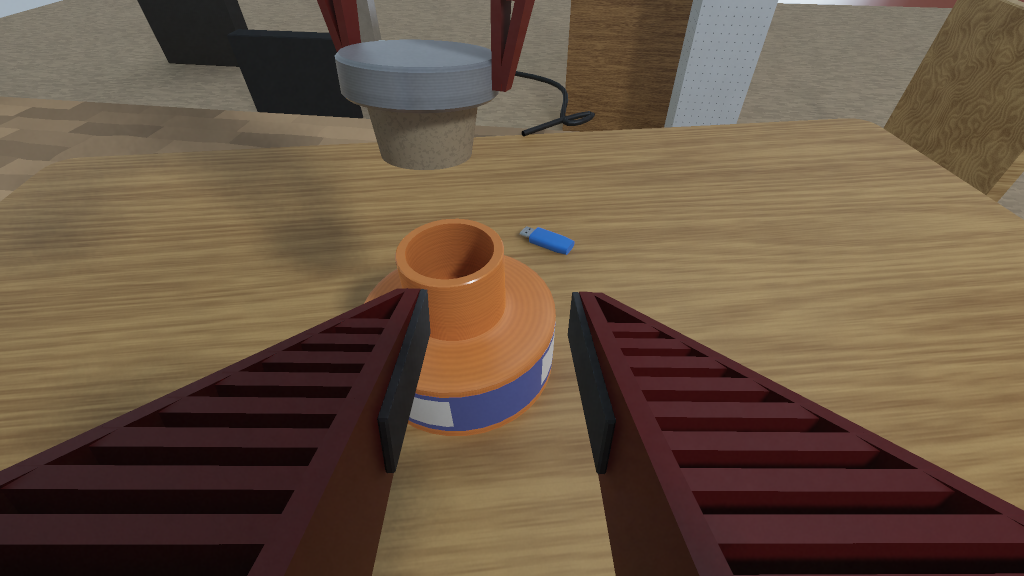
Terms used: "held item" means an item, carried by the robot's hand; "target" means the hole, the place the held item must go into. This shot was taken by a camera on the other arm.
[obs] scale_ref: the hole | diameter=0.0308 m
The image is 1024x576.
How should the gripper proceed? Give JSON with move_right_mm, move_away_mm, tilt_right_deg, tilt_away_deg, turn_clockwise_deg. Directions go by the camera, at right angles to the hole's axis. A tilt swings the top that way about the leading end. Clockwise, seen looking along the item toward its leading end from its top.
{"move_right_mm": 2.7, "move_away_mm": -2.9, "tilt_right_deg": -4, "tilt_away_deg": -7, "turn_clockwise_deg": 0}
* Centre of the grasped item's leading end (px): [427, 153]
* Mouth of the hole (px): [449, 249]
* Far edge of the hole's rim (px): [445, 223]
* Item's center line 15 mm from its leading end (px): [422, 99]
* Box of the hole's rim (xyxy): [404, 223, 493, 279]
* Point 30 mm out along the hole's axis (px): [438, 171]
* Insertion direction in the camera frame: [0.00, 0.71, 0.70]
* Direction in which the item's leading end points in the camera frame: [-0.04, 0.80, 0.60]
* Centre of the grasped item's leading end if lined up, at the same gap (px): [437, 157]
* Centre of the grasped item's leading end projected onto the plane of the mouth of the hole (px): [441, 245]
